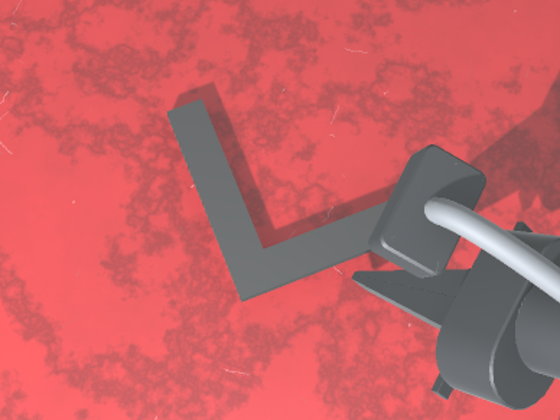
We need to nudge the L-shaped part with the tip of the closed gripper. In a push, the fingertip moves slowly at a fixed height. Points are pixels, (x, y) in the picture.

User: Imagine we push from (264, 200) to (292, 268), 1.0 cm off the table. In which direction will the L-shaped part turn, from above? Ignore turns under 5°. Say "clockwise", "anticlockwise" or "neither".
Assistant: neither
